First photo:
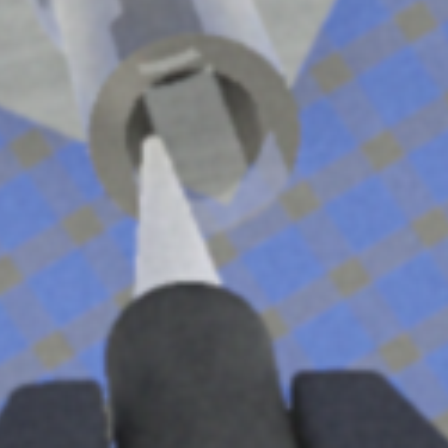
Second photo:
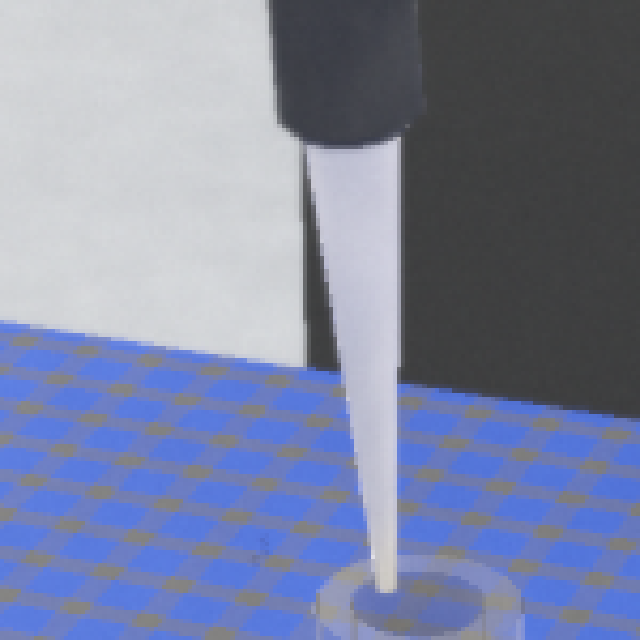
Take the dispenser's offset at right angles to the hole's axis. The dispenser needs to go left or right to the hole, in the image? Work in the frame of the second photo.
Right

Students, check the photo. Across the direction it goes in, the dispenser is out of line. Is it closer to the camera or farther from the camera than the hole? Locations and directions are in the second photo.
Farther

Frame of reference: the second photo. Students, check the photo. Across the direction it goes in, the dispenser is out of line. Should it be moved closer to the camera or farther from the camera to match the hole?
Closer

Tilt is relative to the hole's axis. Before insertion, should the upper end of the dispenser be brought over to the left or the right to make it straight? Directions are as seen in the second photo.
right

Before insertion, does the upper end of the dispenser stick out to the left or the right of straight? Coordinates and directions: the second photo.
left

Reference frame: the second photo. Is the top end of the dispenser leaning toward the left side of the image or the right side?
Left side
